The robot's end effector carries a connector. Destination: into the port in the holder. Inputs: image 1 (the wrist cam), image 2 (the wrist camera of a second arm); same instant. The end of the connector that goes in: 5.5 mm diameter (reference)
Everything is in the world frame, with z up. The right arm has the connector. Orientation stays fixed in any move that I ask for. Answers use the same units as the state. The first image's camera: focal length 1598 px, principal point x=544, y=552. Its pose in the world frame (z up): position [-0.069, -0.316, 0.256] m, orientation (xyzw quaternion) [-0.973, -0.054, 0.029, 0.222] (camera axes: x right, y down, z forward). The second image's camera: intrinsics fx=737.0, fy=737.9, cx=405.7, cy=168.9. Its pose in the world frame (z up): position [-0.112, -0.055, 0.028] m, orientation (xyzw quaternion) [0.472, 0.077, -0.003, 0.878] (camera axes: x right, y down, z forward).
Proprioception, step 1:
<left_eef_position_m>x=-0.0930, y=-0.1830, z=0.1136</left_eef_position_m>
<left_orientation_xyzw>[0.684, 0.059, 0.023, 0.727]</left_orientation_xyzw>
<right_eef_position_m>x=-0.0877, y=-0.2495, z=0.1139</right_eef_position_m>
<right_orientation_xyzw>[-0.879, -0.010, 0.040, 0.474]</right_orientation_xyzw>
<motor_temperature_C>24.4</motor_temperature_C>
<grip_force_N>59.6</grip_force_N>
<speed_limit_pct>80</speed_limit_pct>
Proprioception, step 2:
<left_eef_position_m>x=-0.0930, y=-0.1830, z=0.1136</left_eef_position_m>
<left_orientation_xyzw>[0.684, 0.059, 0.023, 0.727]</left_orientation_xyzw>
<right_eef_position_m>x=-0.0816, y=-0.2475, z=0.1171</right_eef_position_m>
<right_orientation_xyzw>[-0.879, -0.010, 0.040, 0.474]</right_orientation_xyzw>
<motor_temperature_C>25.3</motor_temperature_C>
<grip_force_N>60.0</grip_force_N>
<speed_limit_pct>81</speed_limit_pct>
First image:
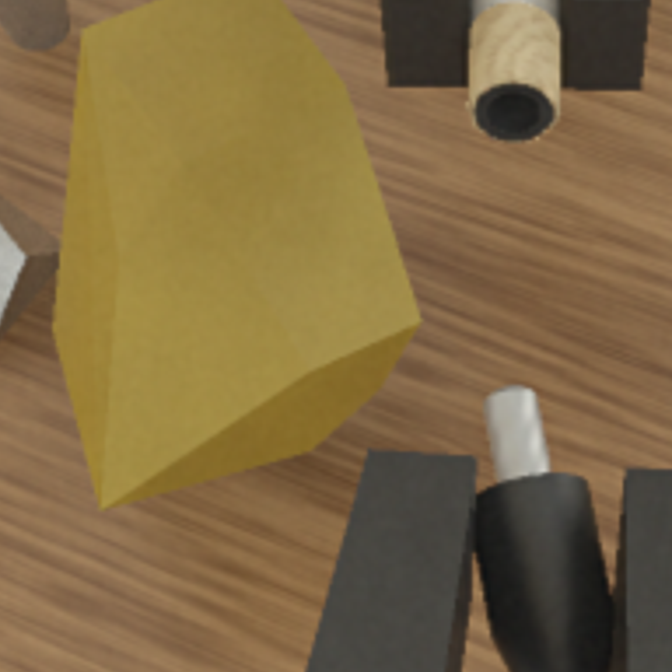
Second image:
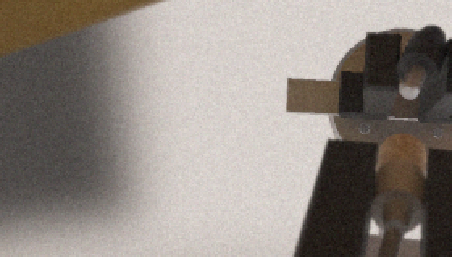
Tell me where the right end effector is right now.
x=-0.0816, y=-0.2475, z=0.1171
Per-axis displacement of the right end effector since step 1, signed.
x=0.0061, y=0.0020, z=0.0032
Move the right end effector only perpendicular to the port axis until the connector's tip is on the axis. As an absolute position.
x=-0.0816, y=-0.2477, z=0.1140
